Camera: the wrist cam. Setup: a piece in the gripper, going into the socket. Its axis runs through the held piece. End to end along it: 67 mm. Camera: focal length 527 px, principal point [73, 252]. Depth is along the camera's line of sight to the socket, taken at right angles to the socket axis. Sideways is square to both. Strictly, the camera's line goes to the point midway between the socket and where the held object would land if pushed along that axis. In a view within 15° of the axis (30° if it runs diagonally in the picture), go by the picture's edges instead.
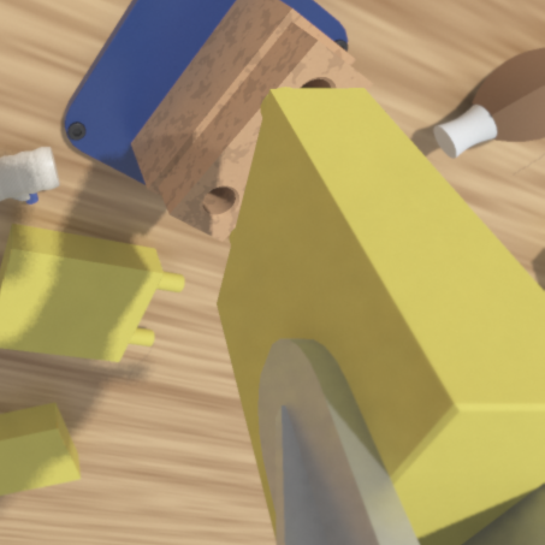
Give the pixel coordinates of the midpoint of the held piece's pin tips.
[260, 175]
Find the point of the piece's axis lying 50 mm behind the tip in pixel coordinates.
[356, 394]
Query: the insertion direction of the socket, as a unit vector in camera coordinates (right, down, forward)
[-0.09, -0.63, 0.77]
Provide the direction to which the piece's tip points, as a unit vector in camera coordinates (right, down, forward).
[0.01, -0.68, 0.74]
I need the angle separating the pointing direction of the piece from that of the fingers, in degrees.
0°
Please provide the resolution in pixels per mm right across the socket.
4.6
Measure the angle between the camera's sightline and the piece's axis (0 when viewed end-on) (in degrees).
38°
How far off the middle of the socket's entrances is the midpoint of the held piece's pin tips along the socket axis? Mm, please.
17 mm
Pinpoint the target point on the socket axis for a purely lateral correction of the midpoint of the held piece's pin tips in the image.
[295, 194]
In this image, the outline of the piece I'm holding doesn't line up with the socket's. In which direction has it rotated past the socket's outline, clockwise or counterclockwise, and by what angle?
Counterclockwise, 33°.
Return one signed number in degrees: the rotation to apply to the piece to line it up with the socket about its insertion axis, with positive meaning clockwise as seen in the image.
33
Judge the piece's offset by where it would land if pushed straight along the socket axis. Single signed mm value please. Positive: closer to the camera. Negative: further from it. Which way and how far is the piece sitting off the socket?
9
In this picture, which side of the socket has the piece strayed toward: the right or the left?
It has strayed toward the left.
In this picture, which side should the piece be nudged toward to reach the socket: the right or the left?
It should be nudged toward the right.
